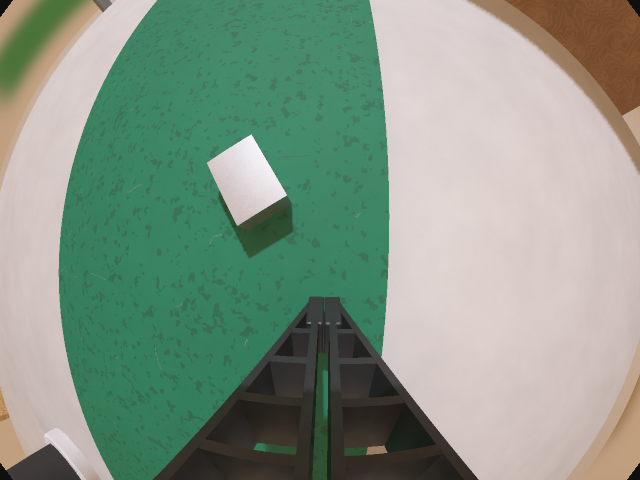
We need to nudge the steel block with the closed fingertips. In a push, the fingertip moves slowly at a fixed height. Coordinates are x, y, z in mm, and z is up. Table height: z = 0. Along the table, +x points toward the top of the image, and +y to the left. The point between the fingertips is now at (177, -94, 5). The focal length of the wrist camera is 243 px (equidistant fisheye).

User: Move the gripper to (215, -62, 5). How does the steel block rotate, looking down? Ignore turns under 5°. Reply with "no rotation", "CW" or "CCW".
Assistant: CW
